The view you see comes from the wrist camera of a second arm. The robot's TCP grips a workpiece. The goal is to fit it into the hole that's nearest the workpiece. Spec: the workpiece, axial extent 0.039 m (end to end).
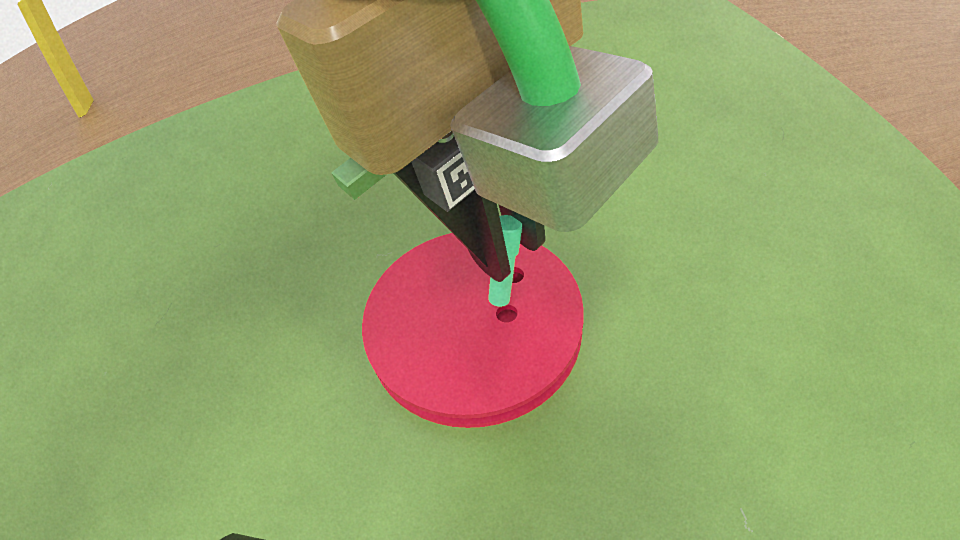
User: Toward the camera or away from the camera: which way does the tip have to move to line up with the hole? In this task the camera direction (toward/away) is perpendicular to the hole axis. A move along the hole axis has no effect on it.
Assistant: Toward
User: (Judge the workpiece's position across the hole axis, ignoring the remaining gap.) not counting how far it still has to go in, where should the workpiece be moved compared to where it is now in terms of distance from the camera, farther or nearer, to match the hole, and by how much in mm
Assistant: nearer, 3.2 mm
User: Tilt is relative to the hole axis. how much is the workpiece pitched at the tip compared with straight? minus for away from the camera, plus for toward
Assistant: +10°
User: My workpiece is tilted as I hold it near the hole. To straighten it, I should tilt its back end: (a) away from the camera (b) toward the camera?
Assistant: b
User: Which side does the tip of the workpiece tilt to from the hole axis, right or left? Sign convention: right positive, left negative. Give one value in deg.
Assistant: -10
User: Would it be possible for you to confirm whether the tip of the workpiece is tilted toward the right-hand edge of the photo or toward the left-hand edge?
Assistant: It is tilted toward the left-hand edge.
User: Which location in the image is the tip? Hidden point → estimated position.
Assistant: [498, 300]
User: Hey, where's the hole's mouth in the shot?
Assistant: [506, 313]
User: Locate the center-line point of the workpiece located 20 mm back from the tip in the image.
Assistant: [503, 262]
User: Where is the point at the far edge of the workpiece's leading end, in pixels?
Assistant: [498, 294]
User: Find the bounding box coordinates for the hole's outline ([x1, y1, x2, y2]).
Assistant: [495, 304, 517, 322]
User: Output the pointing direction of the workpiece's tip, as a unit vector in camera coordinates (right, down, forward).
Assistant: [-0.06, 0.76, 0.64]
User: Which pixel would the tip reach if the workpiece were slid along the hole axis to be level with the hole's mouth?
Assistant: [499, 307]
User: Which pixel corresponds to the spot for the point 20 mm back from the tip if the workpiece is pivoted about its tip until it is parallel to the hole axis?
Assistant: [494, 269]
